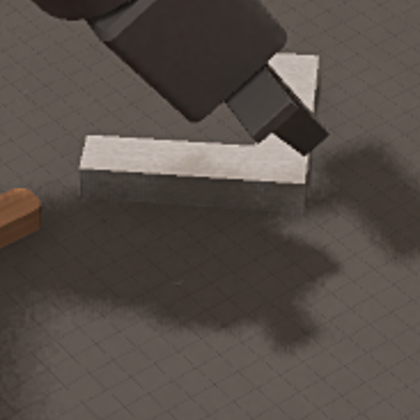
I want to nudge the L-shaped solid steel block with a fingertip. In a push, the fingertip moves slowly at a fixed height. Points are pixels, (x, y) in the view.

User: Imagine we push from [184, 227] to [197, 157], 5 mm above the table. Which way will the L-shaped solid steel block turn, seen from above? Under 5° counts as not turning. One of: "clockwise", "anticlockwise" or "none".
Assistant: clockwise
